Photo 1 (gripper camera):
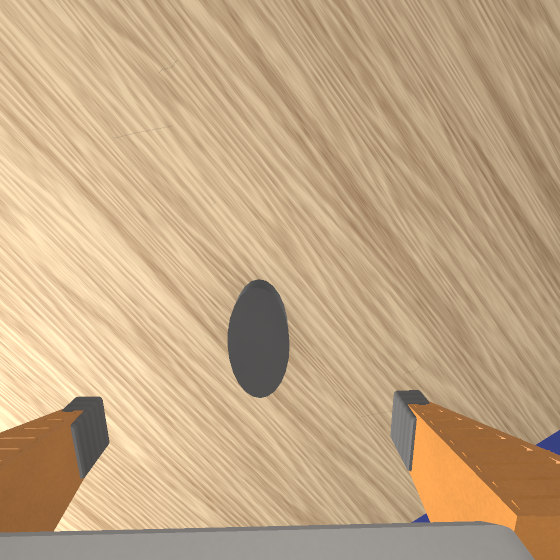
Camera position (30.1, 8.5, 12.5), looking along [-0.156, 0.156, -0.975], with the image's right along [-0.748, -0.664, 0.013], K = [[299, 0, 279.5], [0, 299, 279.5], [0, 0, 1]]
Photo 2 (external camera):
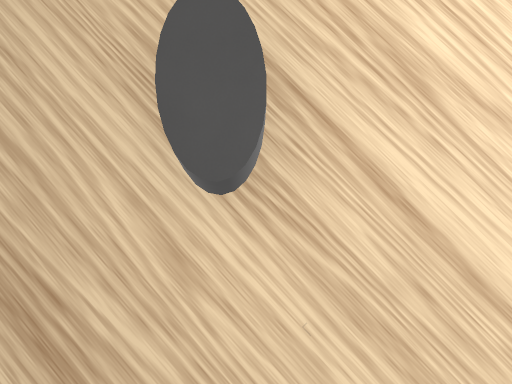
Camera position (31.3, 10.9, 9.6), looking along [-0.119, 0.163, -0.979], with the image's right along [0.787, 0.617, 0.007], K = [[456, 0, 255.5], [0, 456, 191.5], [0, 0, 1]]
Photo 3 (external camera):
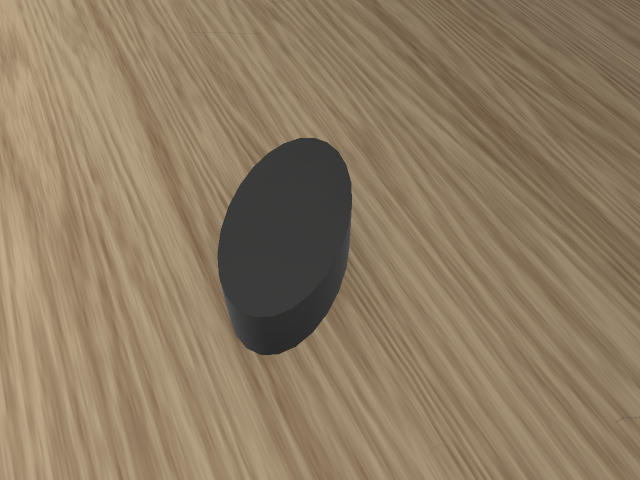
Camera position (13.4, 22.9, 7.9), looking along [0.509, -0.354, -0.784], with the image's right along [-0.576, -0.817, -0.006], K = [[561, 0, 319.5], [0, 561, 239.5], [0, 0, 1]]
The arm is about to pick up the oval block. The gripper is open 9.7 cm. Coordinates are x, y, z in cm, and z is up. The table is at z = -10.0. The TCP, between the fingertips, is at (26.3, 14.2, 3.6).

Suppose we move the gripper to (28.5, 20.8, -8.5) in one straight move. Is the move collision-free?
No

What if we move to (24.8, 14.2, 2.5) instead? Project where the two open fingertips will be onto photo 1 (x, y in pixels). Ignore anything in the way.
(155, 421) and (406, 416)

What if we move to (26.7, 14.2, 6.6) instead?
(24, 494) and (425, 485)

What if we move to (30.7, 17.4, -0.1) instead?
(28, 356) and (242, 352)

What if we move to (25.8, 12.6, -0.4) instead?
(182, 345) and (390, 341)

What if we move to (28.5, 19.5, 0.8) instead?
(33, 427) and (249, 423)

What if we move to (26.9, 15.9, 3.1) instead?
(71, 432) and (338, 426)

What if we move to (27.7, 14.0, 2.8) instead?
(89, 379) and (359, 374)

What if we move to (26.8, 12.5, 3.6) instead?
(121, 378) and (415, 373)
